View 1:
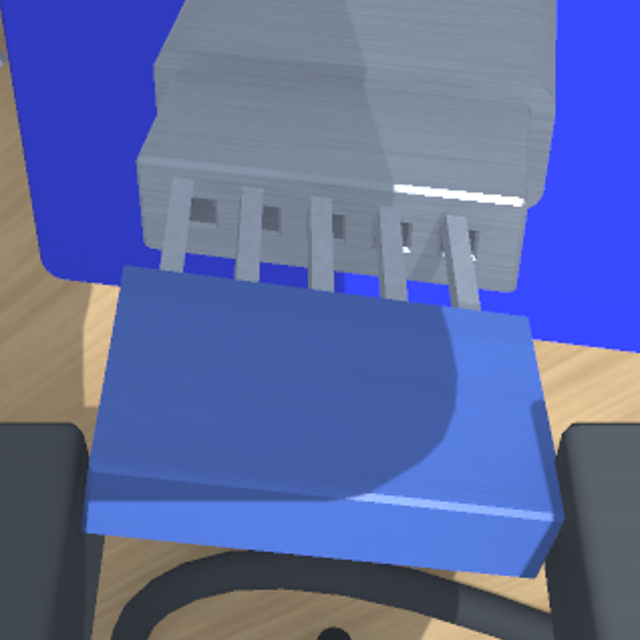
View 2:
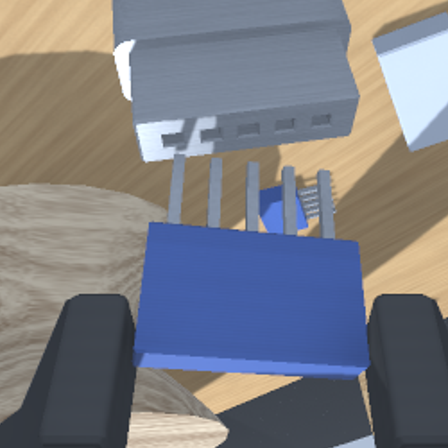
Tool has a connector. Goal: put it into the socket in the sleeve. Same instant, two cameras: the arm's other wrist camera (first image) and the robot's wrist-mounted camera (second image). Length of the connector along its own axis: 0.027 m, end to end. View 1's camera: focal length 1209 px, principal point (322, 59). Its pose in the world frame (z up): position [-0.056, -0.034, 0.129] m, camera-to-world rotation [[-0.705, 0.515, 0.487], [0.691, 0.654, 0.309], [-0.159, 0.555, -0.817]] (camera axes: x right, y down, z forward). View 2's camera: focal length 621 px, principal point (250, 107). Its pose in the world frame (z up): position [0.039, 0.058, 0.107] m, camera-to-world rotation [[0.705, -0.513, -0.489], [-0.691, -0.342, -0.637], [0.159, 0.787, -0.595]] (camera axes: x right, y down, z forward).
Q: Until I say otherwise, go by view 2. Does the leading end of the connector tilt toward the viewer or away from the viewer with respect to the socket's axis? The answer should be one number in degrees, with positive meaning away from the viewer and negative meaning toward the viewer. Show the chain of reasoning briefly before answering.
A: If it were straight, the connector would be seen about 59° from end-on
It's seen about 58° from end-on
Its rear end leans 59 - 58 = 1° toward the viewer, so its leading end points away from the viewer
Answer: 1

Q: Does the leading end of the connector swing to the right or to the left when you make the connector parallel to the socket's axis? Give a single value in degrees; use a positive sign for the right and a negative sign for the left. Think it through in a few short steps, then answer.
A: Leading end at (252, 164)
20 mm back along its center line: (251, 306)
If it were straight, that would be at (279, 305)
The difference has a component of 28.1 px to the left
At about 8.36 px/mm, that's 28.1 / 8.36 = 3.4 mm
Its rear end leans asin(3.4 / 20) = 10° that way, so its leading end points to the right
Answer: -10

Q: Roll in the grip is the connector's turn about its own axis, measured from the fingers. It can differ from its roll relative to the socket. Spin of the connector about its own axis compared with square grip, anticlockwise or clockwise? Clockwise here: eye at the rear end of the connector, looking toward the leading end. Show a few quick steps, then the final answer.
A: Across its leading end, its midline runs from (174, 156) to (328, 173)
Square in the fingers, that would run from (174, 164) to (331, 165)
So it's rolled about 11° clockwise
Answer: Clockwise

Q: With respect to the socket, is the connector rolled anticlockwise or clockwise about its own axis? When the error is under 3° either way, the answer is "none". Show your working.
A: Across its leading end, its midline runs from (174, 156) to (328, 173)
Matched to the socket, that would run from (173, 163) to (330, 165)
So it's rolled about 10° clockwise
Answer: Clockwise

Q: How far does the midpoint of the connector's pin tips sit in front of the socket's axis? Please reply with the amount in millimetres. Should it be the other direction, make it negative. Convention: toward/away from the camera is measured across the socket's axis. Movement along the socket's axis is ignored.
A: -4.6

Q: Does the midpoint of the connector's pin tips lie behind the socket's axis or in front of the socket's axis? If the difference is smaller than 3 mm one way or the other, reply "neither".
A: Behind
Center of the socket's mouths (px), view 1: (326, 228)
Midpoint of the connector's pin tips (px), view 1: (319, 204)
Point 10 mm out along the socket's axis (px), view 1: (304, 322)
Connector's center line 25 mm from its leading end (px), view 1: (323, 498)
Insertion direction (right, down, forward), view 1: [0.16, -0.55, 0.82]
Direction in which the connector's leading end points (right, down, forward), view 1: [-0.01, -0.57, 0.82]
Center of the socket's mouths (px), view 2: (248, 130)
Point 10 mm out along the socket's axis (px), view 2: (261, 194)
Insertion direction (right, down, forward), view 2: [-0.16, -0.79, 0.60]
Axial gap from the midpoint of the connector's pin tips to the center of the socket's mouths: 2.6 mm
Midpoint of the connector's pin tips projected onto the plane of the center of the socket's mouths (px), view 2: (249, 149)
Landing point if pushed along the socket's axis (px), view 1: (325, 182)
